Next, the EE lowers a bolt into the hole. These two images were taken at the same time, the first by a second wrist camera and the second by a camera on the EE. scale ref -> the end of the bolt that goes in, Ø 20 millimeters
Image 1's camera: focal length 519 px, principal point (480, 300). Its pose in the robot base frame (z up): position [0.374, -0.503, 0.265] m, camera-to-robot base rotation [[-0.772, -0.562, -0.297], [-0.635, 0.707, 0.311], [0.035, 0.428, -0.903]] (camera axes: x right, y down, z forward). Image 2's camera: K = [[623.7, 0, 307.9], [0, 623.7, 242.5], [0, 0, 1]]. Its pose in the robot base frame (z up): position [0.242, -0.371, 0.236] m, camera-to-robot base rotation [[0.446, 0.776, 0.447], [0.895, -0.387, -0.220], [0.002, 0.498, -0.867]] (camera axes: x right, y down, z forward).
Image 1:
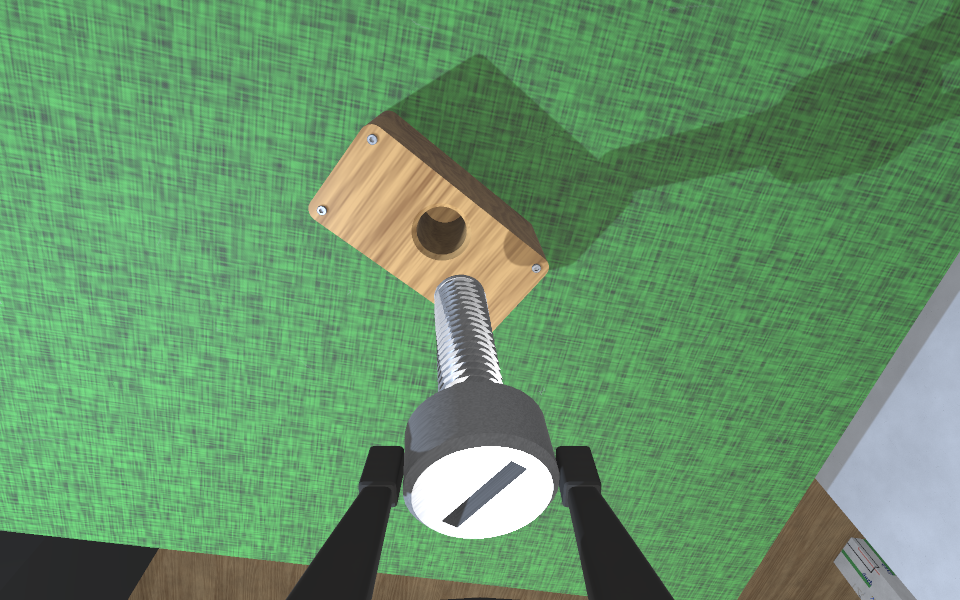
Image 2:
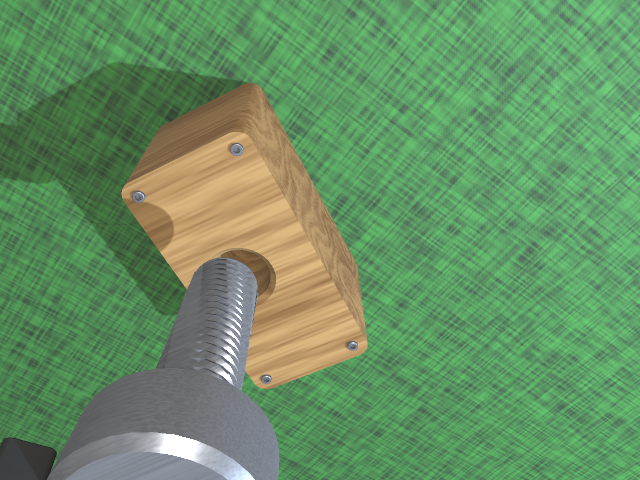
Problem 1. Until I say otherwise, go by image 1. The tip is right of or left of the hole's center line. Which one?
right
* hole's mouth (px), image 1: (441, 232)
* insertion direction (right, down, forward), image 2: [0.00, -0.50, 0.87]
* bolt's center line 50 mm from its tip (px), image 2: (196, 387)
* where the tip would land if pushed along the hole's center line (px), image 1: (459, 266)
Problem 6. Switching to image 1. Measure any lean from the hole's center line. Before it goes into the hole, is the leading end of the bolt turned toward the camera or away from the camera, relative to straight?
toward
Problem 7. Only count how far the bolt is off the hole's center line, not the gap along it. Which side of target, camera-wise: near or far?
Far.
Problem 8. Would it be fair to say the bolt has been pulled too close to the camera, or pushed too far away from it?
pushed
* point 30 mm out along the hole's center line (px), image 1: (439, 257)
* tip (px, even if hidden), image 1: (459, 295)
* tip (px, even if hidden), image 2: (225, 286)
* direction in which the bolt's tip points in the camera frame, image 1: [-0.09, -0.54, 0.84]
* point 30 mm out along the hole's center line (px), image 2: (230, 333)
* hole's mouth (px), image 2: (239, 279)
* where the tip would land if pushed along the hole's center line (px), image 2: (235, 236)
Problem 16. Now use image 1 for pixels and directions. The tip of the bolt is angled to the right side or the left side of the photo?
It is angled to the left side.
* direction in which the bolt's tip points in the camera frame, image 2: [0.00, -0.37, 0.93]
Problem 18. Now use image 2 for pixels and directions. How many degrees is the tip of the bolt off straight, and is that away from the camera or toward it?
8°, away from the camera
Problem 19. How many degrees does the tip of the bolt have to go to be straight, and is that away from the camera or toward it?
8°, toward the camera
